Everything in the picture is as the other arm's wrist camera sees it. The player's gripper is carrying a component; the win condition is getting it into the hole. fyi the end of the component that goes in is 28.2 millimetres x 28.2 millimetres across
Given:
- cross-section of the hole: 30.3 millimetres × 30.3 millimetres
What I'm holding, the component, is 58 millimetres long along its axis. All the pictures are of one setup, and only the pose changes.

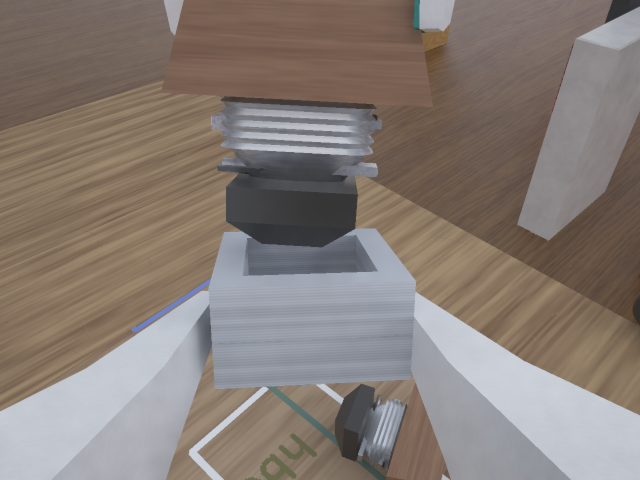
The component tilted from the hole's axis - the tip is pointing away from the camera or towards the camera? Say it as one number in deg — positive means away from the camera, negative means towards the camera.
1
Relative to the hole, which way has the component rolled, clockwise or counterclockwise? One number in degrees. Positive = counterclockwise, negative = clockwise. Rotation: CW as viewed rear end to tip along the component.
-7
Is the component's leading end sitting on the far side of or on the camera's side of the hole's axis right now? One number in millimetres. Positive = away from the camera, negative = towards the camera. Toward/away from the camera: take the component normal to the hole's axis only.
-0.2
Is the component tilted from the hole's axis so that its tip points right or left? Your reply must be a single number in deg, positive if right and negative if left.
-3
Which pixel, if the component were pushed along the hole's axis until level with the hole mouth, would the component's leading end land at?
x=294, y=253
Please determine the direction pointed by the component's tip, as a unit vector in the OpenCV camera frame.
[-0.05, 0.95, 0.31]

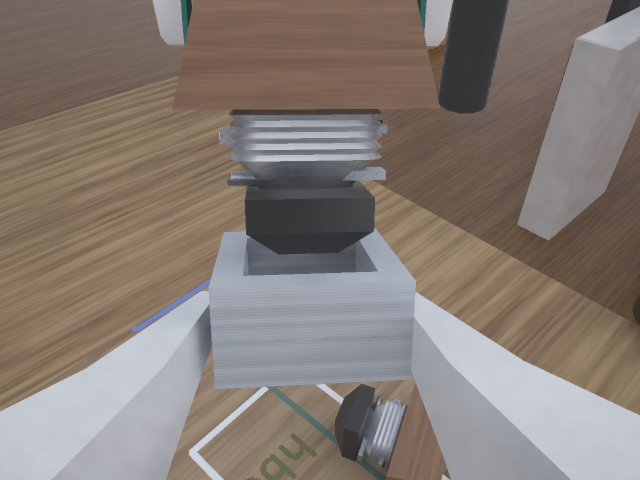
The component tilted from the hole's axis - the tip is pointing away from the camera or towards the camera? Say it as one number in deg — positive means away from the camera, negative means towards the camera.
0
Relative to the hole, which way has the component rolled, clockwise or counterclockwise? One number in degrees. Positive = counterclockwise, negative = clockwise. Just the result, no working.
0
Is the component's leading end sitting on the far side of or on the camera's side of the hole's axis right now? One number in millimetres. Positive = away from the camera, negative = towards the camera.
0.0
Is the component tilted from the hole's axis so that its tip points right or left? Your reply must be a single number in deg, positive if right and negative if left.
0
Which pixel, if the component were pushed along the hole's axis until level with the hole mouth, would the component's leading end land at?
x=306, y=253
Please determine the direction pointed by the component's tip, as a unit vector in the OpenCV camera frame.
[0.00, 0.96, 0.29]

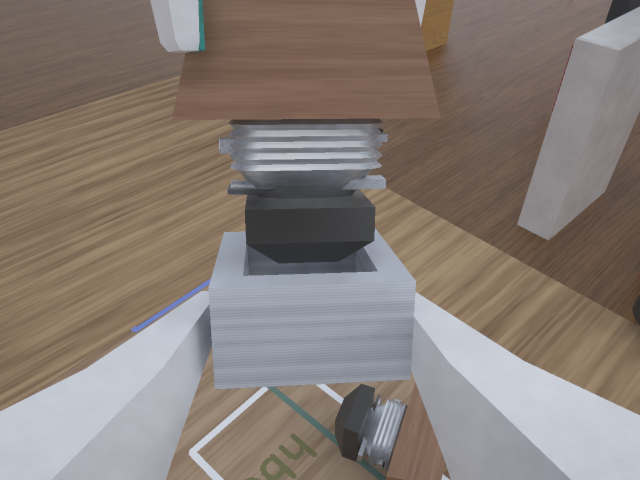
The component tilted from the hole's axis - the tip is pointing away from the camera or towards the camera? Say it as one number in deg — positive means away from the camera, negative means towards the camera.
0
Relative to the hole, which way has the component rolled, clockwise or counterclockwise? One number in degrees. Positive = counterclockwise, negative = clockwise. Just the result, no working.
0
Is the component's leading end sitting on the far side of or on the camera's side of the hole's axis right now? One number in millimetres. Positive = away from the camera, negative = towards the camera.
-0.8
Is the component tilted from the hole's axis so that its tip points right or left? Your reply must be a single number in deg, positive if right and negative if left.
0
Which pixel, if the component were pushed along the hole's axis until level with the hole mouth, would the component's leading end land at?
x=306, y=254
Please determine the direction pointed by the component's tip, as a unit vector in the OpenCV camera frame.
[0.00, 0.96, 0.29]
